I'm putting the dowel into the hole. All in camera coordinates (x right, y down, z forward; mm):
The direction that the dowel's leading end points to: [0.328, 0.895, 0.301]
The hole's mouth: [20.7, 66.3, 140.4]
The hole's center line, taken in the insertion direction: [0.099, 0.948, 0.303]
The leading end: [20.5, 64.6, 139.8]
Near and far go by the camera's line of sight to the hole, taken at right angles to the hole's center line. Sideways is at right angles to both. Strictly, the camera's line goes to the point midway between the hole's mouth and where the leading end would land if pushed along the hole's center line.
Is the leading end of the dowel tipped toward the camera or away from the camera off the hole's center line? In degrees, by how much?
Away, 2°

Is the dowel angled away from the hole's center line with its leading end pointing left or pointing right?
Right

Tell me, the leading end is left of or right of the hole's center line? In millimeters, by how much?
0.0 mm
